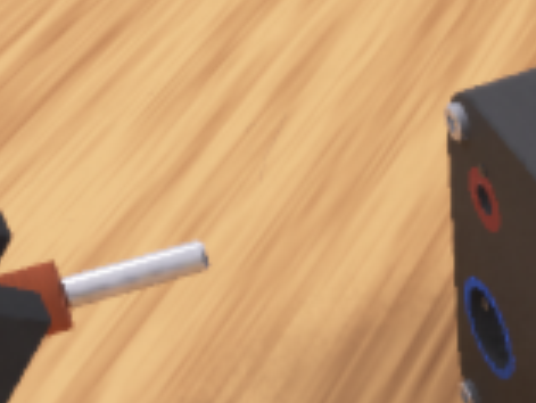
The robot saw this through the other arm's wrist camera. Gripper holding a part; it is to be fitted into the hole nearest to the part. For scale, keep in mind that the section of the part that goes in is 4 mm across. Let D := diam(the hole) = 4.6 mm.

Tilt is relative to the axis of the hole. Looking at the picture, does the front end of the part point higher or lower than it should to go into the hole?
lower

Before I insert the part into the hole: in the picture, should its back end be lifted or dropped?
Dropped

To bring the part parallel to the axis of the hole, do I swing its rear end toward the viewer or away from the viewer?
toward

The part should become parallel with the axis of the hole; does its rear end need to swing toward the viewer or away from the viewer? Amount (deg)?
toward, 7.5 degrees

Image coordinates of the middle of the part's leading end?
[206, 254]

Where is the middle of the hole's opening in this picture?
[484, 199]

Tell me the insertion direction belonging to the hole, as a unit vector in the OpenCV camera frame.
[0.90, -0.32, 0.30]

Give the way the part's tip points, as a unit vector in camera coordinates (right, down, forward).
[0.95, -0.28, 0.17]

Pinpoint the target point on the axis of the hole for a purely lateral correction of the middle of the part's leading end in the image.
[214, 292]

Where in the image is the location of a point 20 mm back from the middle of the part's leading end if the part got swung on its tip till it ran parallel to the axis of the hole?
[48, 307]
